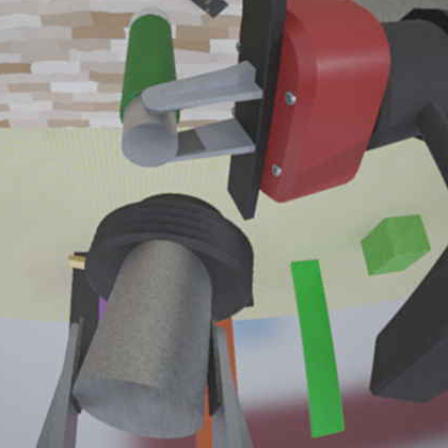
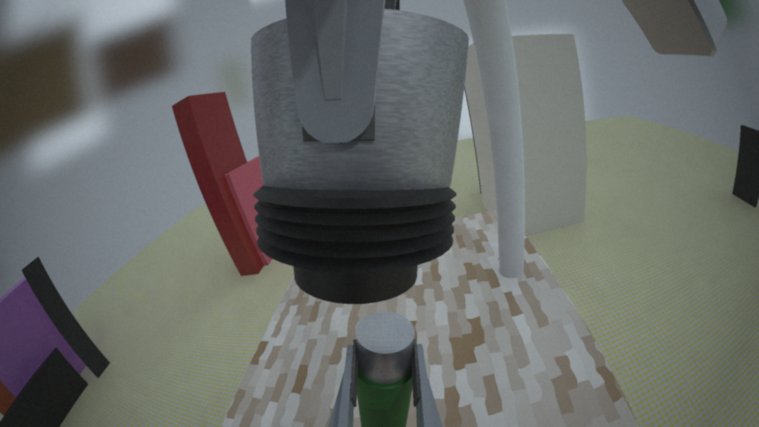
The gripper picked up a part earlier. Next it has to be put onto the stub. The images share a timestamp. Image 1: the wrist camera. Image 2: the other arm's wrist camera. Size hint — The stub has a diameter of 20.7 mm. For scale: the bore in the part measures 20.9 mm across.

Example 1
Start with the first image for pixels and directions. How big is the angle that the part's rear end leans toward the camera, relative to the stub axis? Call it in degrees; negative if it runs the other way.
+1

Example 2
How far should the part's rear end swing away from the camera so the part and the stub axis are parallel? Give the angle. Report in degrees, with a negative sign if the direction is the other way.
+1

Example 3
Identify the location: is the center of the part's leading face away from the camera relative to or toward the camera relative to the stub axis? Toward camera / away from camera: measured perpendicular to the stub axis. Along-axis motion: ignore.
Away

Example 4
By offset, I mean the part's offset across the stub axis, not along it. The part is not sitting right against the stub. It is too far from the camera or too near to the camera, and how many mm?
Too far from the camera, by 8 mm.

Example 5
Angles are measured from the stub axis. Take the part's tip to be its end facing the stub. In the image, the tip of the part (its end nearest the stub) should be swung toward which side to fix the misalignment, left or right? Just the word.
left

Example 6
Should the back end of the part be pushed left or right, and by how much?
Right, 11°
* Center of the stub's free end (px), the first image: [149, 146]
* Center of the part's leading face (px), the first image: [178, 227]
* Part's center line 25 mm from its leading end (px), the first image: [165, 294]
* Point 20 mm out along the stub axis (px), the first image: [149, 185]
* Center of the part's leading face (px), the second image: [355, 273]
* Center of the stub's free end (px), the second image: [385, 331]
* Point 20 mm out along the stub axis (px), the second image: [385, 287]
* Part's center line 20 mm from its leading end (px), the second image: [354, 197]
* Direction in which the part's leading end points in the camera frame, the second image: [-0.01, 0.98, 0.21]
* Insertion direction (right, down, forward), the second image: [0.00, 0.92, 0.38]
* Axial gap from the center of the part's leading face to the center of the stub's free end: 31 mm
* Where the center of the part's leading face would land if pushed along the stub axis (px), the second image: [360, 350]
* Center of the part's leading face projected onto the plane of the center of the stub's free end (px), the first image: [174, 162]
